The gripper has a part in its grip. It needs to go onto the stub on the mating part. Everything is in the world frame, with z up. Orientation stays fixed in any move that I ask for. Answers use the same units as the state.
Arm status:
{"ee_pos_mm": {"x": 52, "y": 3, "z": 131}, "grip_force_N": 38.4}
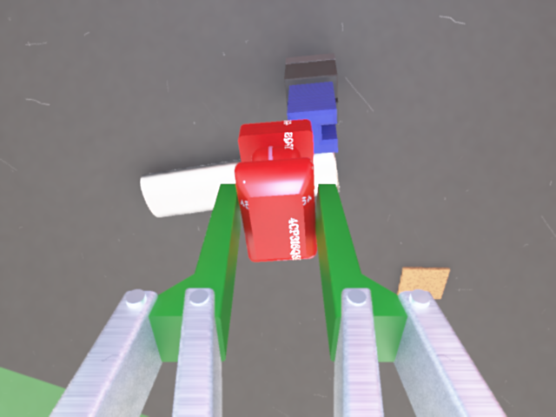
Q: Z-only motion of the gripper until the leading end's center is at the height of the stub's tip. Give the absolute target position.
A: {"x": 52, "y": 3, "z": 113}
